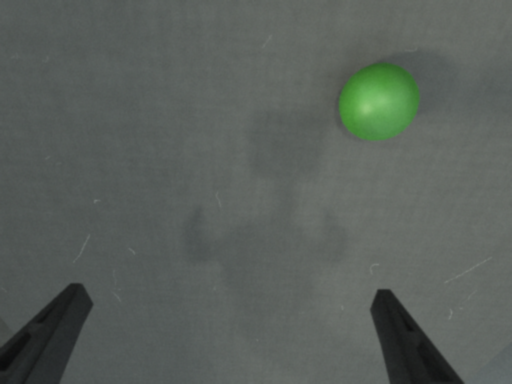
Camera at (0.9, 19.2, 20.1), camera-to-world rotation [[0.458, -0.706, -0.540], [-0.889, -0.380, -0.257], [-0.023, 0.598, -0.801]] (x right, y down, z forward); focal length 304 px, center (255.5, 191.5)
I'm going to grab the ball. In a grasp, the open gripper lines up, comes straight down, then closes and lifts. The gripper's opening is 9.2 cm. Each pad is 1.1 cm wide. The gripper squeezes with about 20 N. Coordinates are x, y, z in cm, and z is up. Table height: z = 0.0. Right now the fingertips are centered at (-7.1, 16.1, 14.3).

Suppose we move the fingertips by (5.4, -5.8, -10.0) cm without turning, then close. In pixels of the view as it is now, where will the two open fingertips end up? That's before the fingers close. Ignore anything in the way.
(299, 112) and (471, 114)

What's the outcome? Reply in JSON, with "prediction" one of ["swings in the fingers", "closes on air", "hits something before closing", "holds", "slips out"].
{"prediction": "slips out"}

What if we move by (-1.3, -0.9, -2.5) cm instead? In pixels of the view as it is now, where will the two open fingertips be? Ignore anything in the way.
(132, 264) and (351, 268)

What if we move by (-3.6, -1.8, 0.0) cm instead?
(118, 353) and (347, 359)
